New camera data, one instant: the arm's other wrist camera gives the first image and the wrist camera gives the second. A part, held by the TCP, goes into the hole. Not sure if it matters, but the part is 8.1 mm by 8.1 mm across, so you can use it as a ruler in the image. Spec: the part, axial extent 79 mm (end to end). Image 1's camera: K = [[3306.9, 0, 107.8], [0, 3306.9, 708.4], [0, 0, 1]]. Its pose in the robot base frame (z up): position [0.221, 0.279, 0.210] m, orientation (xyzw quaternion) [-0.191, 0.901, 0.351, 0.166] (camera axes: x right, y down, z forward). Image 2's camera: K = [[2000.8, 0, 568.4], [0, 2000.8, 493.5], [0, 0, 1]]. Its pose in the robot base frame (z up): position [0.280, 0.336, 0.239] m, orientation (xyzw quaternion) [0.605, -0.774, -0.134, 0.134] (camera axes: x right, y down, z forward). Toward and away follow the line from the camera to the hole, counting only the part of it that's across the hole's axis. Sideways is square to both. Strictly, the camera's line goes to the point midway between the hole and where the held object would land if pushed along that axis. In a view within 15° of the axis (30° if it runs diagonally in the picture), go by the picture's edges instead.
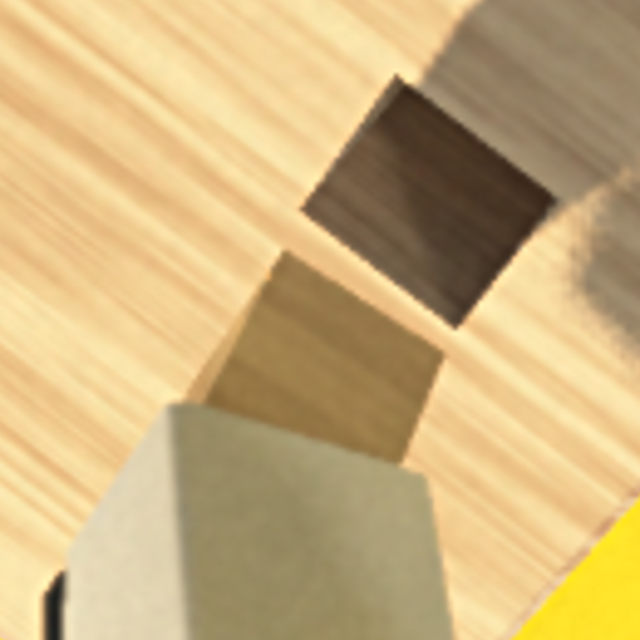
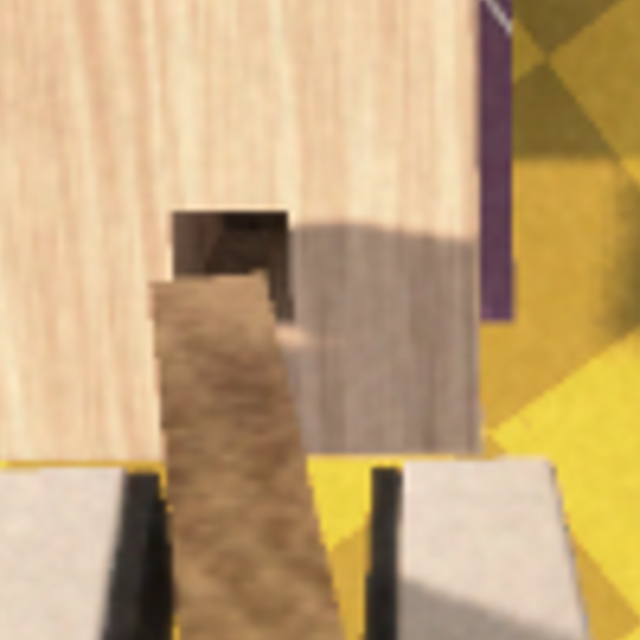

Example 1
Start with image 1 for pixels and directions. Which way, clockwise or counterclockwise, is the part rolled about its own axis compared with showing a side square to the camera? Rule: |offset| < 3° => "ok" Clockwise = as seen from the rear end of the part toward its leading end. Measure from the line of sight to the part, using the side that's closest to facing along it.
clockwise
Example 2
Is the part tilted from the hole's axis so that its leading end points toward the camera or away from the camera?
away
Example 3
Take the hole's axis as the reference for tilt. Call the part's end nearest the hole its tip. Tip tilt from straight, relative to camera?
10° away from the camera.
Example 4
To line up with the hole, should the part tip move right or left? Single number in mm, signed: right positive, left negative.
-0.6
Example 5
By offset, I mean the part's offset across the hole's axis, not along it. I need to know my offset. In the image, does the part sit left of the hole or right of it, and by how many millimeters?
Right of it, 0.6 mm
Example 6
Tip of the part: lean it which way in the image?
Right
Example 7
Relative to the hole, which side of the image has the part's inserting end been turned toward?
Left
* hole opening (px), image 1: [426, 205]
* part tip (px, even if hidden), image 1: [318, 365]
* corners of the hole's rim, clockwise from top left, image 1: [395, 73], [560, 199], [456, 331], [298, 210]
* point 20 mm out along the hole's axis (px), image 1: [249, 428]
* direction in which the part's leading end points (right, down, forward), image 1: [0.26, -0.53, 0.80]
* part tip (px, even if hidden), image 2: [211, 327]
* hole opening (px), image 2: [232, 267]
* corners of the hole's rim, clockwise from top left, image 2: [168, 210], [288, 209], [294, 323], [176, 325]
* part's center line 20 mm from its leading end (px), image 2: [229, 450]
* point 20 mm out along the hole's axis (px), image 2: [200, 343]
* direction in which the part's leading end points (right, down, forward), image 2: [-0.21, -0.46, 0.86]
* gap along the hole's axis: 13.9 mm
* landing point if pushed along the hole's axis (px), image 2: [232, 275]
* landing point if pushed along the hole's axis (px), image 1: [437, 213]
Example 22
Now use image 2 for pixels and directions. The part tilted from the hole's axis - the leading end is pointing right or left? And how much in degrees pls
12° left
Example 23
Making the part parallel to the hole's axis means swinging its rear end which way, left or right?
left
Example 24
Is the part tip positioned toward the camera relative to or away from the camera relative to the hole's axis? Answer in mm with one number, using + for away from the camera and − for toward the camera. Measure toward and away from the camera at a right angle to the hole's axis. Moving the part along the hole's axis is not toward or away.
0.6
